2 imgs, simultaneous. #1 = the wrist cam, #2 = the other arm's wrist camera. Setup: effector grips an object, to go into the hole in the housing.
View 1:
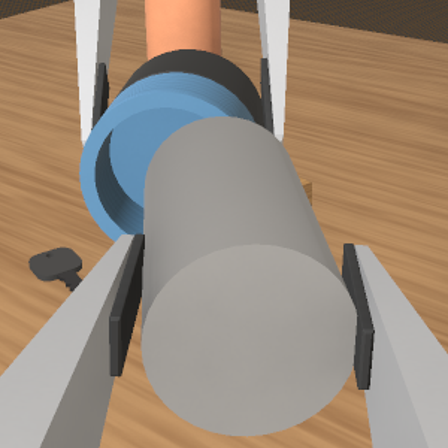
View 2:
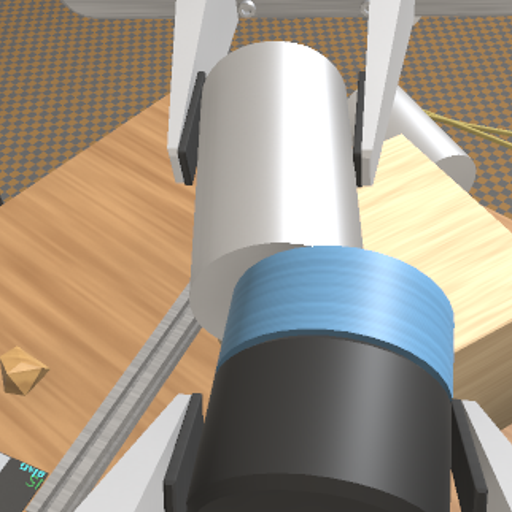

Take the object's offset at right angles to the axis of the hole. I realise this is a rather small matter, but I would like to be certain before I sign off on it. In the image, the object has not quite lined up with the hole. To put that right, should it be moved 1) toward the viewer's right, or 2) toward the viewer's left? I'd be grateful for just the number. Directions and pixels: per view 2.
1

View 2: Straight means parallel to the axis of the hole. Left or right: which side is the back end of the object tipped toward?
Left

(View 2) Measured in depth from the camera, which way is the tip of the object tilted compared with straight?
Toward the camera

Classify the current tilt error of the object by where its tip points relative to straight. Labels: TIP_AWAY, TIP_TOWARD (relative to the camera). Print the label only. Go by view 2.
TIP_TOWARD

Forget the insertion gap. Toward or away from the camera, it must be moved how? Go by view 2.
Toward the camera
